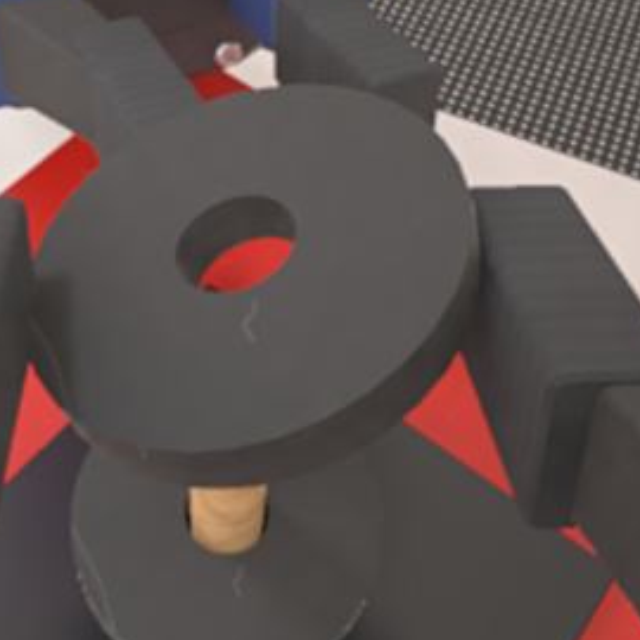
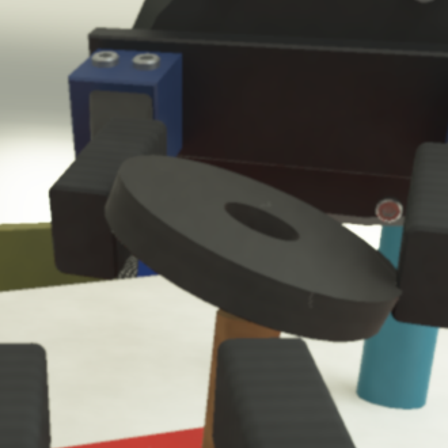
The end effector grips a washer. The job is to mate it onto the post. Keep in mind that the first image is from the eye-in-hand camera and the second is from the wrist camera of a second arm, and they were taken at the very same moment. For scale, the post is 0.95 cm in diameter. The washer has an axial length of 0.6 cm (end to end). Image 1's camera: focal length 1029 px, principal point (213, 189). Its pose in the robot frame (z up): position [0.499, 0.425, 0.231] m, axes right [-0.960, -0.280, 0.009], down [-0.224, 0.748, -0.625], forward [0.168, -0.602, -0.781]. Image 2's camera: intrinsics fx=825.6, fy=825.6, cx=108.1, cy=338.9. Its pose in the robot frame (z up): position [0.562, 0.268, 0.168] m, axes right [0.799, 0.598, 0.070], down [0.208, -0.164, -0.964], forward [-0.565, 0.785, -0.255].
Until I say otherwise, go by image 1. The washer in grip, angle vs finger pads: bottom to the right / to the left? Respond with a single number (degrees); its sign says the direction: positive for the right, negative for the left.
18.7
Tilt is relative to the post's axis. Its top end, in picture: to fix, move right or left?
right
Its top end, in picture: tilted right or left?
left
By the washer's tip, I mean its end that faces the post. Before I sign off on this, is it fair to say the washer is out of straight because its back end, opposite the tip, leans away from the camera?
Yes
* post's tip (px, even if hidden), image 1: (235, 333)
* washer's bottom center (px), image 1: (255, 284)
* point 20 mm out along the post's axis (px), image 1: (242, 210)
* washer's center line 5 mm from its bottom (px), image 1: (238, 250)
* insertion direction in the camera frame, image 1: [-0.01, 0.62, 0.78]
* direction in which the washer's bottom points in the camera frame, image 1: [0.33, 0.68, 0.66]
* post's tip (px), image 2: (249, 314)
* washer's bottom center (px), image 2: (243, 260)
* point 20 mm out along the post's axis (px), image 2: (265, 173)
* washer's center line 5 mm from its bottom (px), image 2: (258, 228)
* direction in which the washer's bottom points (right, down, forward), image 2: [-0.34, 0.83, 0.45]
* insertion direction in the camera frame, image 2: [-0.07, 0.96, 0.26]
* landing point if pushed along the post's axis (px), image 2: (237, 314)
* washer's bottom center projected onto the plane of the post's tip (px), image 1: (252, 328)
